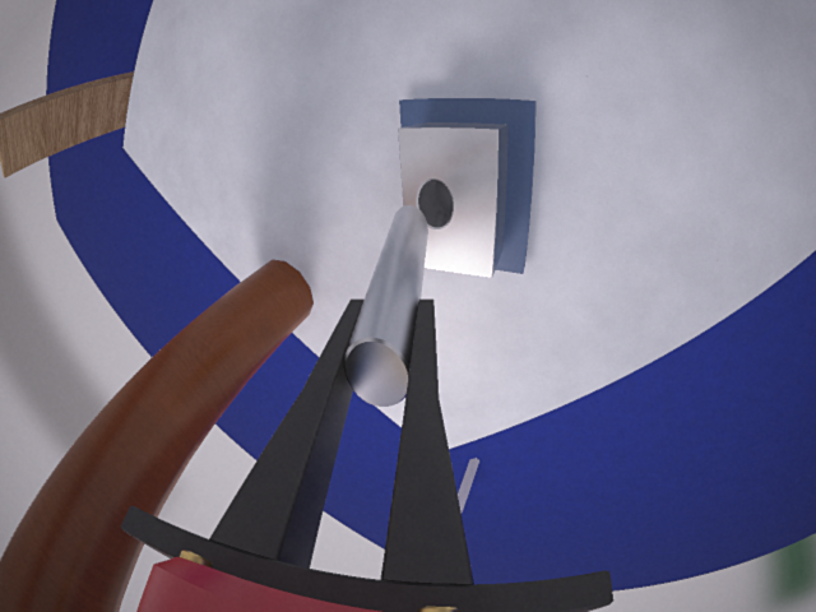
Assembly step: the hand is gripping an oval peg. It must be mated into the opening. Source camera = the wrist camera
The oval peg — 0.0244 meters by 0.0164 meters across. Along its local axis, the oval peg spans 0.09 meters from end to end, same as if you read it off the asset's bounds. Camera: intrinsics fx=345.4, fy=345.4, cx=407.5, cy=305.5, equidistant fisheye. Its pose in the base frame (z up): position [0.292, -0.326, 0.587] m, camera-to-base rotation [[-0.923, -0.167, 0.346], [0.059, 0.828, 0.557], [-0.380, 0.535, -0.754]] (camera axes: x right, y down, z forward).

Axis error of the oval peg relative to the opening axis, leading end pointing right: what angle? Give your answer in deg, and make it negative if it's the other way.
-16.9

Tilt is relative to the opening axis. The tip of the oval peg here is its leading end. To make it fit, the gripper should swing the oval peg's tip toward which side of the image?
Right

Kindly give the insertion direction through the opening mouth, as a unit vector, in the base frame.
[0.00, 0.00, -1.00]

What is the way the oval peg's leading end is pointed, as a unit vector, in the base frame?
[0.29, -0.02, -0.96]

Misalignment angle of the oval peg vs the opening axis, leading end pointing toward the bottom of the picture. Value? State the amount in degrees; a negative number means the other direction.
-0.1

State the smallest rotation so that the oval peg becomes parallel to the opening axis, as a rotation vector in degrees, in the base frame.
[1, 17, 0]

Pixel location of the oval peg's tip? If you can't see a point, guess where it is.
[410, 229]

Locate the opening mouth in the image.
[434, 204]

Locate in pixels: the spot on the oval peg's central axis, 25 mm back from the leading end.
[404, 254]

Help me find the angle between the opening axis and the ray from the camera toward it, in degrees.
25.4

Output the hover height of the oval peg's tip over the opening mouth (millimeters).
36.6

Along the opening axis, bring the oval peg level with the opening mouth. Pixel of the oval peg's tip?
[435, 206]

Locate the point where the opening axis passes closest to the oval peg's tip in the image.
[409, 227]
